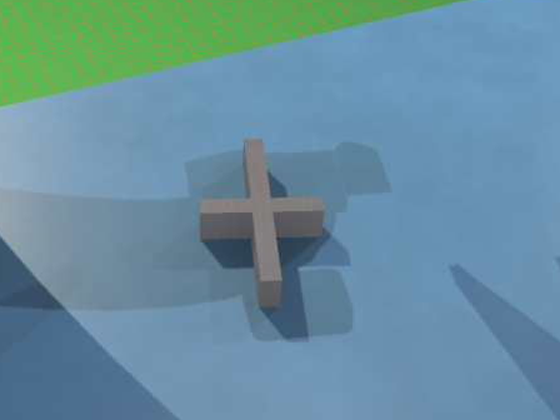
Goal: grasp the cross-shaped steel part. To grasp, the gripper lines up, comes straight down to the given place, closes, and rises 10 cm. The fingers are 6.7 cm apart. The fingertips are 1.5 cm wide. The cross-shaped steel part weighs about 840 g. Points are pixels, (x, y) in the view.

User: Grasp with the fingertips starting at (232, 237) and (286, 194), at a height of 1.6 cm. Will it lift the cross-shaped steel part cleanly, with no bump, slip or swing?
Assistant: Yes.
